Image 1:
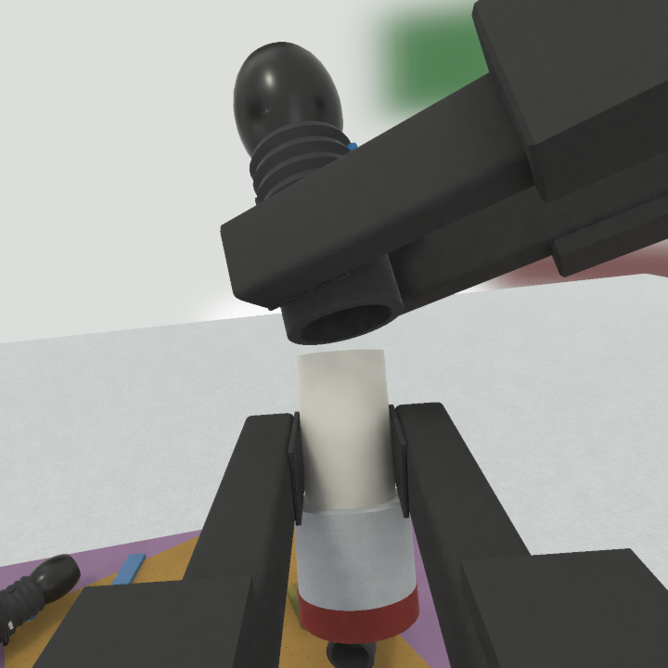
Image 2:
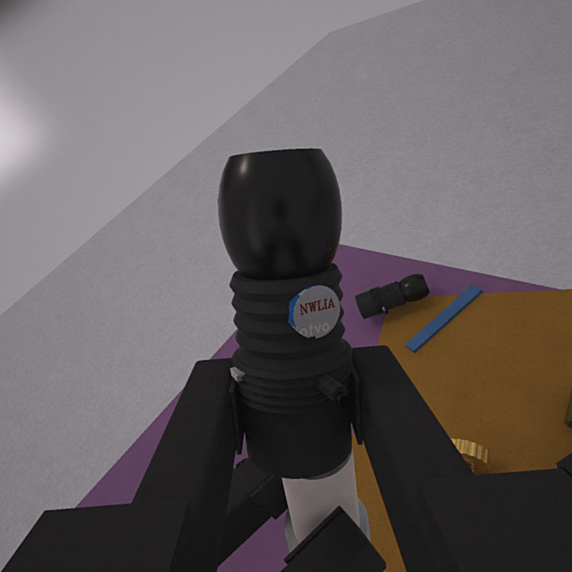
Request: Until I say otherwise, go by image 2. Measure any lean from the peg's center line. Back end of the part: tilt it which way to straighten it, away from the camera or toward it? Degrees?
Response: Toward the camera, 13°

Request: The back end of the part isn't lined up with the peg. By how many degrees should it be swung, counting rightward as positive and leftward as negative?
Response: -5°

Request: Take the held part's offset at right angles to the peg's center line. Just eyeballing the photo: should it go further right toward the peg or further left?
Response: It should go further right.

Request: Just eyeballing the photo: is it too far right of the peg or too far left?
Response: It's too far left.

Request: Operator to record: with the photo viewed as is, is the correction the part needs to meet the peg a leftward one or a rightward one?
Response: Rightward

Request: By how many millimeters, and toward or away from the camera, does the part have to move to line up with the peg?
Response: 4.4 mm away from the camera.

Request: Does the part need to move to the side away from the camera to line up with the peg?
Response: Yes

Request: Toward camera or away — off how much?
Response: 4.4 mm toward the camera.
